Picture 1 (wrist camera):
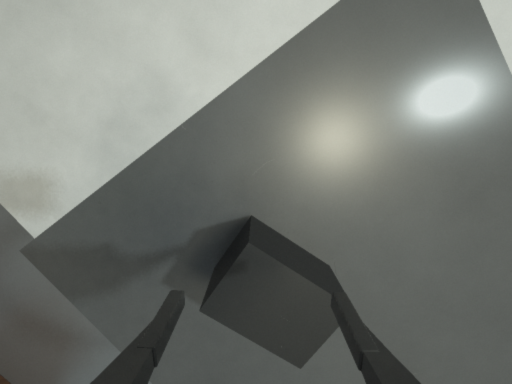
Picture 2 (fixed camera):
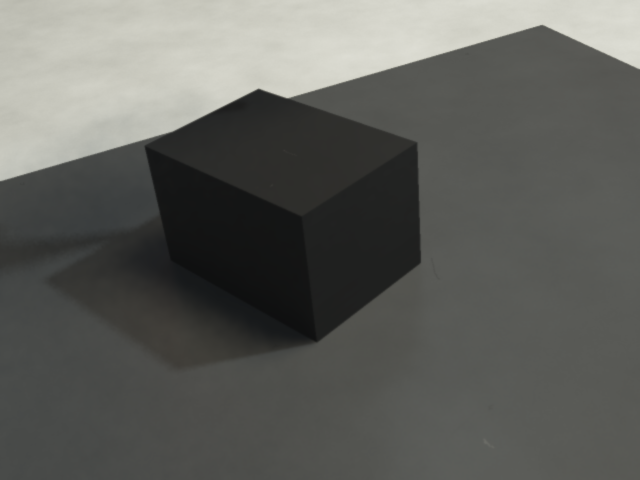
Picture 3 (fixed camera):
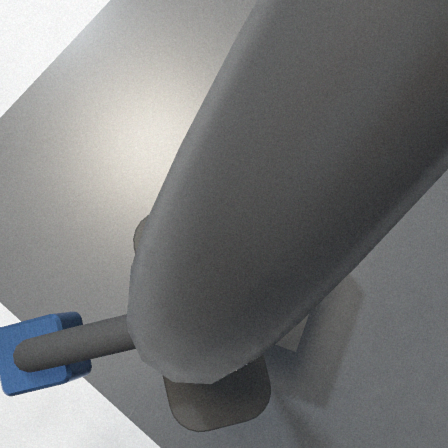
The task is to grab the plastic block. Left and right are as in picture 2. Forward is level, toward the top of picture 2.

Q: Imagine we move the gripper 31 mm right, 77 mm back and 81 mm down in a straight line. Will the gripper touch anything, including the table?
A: Yes
